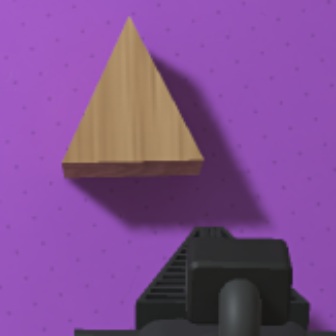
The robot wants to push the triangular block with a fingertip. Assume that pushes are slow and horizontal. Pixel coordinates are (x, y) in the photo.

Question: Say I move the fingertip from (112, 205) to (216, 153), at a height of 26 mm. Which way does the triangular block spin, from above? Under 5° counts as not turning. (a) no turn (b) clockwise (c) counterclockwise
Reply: c
